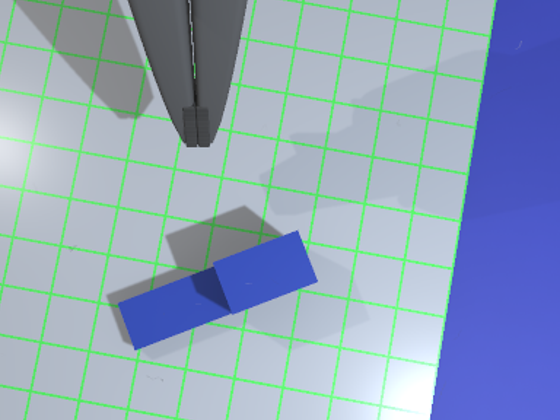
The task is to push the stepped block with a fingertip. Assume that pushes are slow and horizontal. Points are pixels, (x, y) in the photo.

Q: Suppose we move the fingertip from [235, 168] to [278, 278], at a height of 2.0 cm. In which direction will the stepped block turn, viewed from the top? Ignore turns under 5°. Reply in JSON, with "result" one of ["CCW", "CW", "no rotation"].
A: {"result": "CW"}

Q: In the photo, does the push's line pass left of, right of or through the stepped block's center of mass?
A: Right of it

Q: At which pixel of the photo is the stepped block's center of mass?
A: [238, 283]
